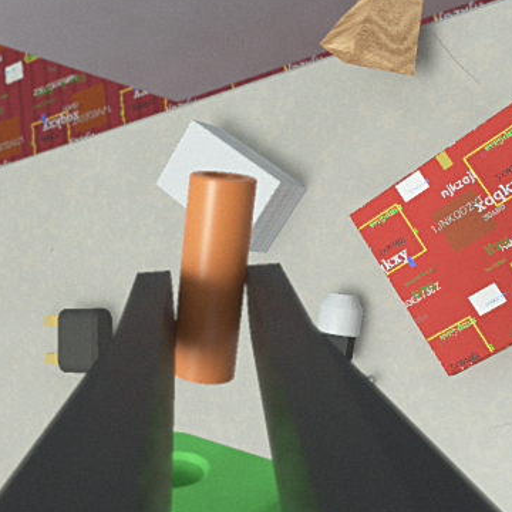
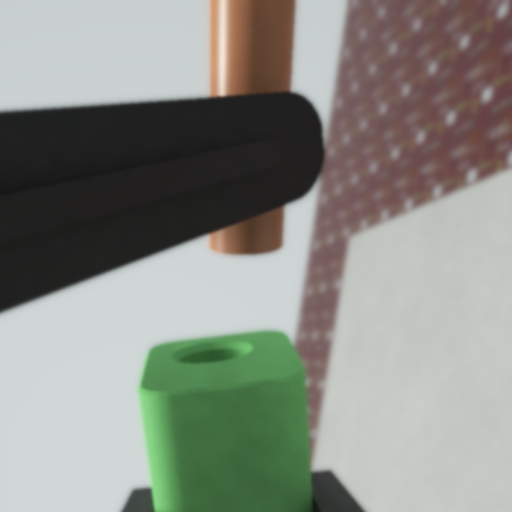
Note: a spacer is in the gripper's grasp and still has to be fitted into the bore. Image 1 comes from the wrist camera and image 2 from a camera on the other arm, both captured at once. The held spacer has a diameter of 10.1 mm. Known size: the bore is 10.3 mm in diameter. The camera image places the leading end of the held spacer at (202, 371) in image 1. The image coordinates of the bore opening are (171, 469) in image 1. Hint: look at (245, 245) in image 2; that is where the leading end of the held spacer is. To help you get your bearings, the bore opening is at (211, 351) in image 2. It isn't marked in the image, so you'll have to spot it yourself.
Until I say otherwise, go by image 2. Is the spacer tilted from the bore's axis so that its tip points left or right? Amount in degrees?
5.9° left
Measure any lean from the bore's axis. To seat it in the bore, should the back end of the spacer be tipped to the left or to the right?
left
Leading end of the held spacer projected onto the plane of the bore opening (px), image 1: (209, 458)
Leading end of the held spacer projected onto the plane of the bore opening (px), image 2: (254, 351)
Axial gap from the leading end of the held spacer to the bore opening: 15 mm
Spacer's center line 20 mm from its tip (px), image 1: (215, 249)
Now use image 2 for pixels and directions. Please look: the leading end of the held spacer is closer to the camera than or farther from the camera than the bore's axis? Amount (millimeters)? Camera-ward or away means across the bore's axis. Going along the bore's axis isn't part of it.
3 mm closer
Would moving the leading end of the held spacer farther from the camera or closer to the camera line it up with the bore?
Farther
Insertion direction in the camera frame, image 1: [0.10, 0.98, 0.20]
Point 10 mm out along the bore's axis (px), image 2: (204, 284)
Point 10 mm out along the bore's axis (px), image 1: (166, 410)
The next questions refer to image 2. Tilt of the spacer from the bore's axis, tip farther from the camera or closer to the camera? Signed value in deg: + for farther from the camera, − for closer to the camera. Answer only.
7.9
